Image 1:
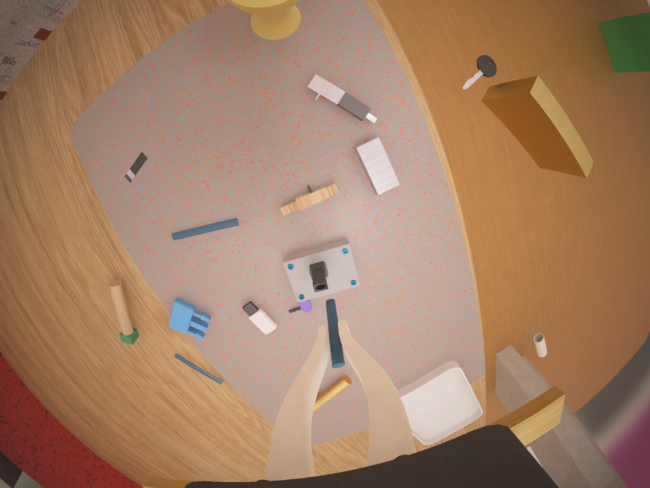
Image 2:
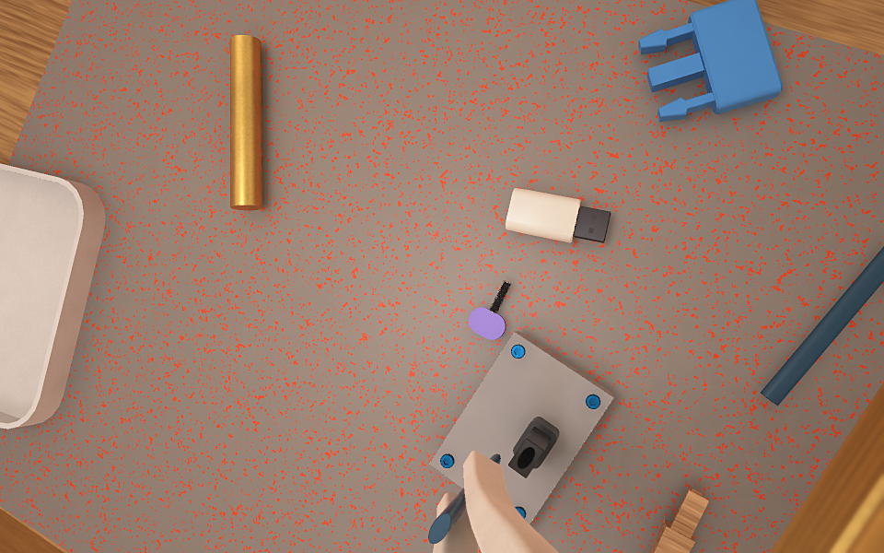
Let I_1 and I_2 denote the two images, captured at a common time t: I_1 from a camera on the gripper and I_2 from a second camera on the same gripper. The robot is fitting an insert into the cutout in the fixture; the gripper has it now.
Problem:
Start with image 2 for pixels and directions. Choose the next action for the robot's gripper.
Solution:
Shift the insert 8.8 mm to the right. Then push it straight in.
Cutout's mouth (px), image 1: (320, 287)
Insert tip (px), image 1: (330, 300)
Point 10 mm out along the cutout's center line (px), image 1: (321, 293)
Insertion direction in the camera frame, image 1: [-0.06, -0.34, 0.94]
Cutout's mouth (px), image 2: (525, 458)
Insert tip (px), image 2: (492, 464)
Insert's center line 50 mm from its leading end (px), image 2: (459, 504)
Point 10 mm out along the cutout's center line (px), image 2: (521, 464)
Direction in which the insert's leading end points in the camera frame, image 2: [0.23, 0.08, 0.97]
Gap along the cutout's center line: 11.5 mm
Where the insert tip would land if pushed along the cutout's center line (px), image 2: (499, 457)
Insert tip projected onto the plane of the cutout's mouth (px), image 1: (328, 293)
